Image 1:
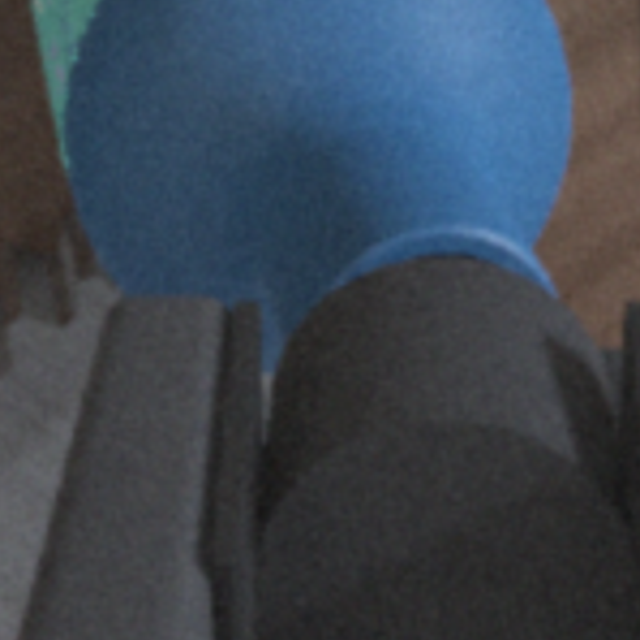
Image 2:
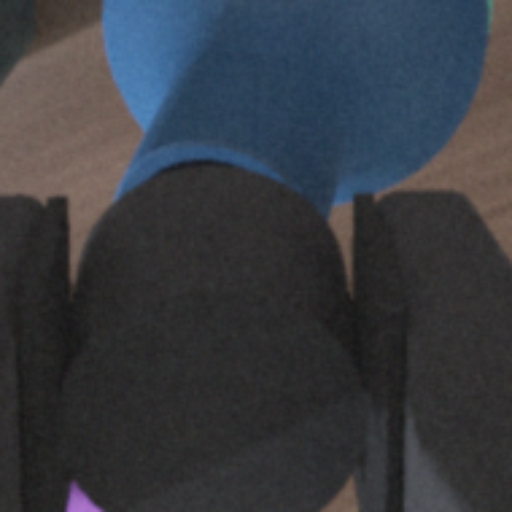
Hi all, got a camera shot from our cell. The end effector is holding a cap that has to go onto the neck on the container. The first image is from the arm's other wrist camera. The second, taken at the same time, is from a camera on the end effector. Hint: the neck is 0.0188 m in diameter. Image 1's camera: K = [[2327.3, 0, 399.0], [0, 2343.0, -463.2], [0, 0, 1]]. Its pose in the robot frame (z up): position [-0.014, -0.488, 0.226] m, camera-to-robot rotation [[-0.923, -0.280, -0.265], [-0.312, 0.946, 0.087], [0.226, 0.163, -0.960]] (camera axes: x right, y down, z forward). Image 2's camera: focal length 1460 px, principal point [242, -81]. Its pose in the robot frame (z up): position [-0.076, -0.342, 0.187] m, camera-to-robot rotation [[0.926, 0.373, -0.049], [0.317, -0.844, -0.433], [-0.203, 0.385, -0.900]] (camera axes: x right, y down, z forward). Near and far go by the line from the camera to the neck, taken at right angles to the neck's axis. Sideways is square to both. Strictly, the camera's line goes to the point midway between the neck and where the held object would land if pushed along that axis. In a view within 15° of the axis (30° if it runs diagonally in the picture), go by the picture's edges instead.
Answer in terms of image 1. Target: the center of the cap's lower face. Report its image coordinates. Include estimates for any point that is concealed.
[439, 409]
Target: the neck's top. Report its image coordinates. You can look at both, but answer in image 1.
[435, 358]
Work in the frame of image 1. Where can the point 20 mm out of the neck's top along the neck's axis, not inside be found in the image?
[514, 524]
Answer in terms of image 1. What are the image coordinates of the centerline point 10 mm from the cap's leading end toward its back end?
[442, 506]
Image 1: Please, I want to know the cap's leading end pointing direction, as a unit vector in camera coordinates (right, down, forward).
[0.00, -0.23, 0.97]
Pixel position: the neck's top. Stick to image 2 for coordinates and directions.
[213, 234]
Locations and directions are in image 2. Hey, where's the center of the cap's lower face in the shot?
[211, 283]
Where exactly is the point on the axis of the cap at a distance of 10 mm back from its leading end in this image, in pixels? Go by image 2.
[212, 356]
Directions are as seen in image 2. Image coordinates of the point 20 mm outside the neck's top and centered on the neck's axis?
[155, 387]
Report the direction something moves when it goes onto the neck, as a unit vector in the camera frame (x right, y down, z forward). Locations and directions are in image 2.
[0.20, -0.39, 0.90]
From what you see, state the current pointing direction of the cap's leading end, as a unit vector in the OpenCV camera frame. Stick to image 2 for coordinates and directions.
[-0.02, -0.33, 0.94]
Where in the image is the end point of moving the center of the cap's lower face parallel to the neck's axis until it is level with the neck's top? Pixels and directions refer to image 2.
[228, 237]
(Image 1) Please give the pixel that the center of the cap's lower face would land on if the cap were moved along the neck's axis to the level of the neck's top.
[416, 359]
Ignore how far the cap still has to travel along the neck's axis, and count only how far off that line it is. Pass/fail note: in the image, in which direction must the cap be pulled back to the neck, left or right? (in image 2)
Left
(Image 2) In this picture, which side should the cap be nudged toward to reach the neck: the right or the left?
It should be nudged toward the left.
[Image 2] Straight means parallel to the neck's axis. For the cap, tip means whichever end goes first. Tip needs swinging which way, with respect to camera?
Toward the camera.
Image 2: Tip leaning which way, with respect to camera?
Away from the camera.
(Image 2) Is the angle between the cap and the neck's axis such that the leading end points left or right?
left
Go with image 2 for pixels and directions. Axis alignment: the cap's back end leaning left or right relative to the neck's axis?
right
